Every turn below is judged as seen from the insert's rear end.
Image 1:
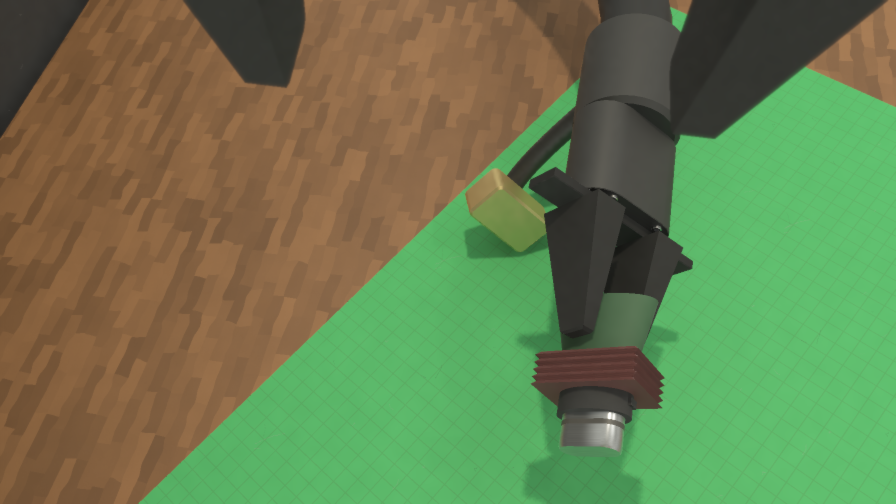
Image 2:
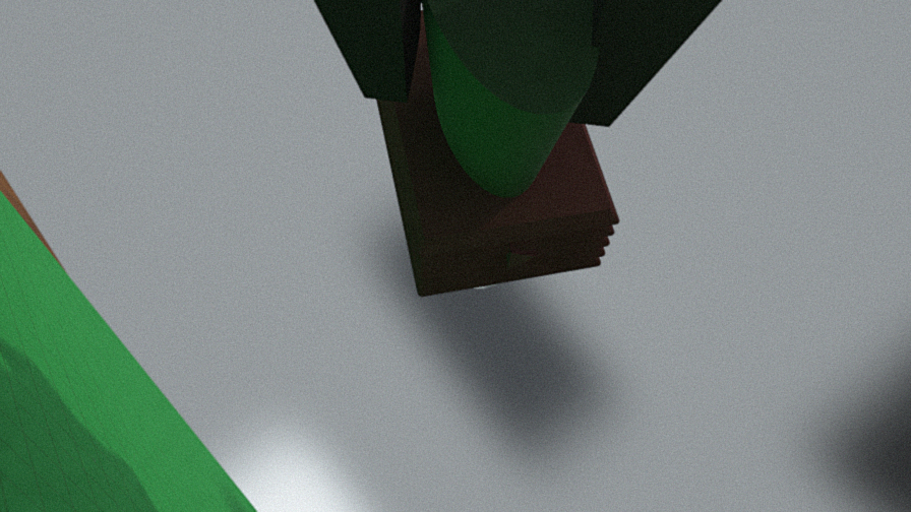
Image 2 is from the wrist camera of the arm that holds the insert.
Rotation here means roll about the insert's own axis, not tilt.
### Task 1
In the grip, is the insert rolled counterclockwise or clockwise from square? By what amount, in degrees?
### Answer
counterclockwise, 19°
